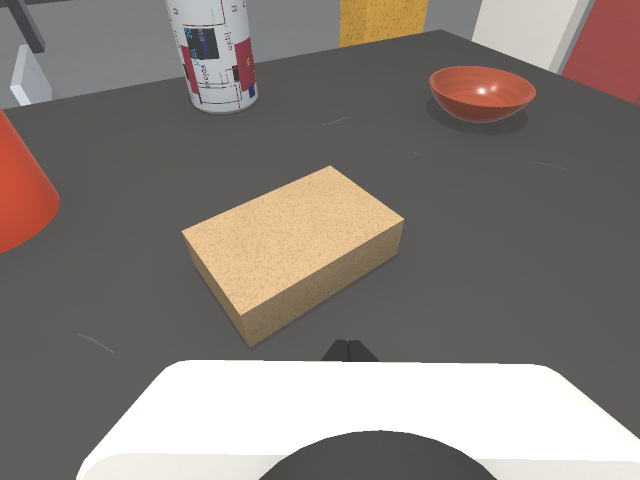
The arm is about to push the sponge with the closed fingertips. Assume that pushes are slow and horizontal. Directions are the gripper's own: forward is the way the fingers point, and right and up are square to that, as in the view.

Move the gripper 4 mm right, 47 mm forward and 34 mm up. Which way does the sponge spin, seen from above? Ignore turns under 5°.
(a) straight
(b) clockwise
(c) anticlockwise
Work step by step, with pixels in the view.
The push goes from [347, 345] to [349, 248].
In the view, it goes mostly up.
The center of mass is at [296, 243].
The push's line passes right of the center of mass.
Pushing up, right of the center of mass, turns it counterclockwise.
Answer: c

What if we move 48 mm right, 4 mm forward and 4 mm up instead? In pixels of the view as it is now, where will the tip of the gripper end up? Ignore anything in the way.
[455, 334]

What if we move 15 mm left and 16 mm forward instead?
[314, 329]
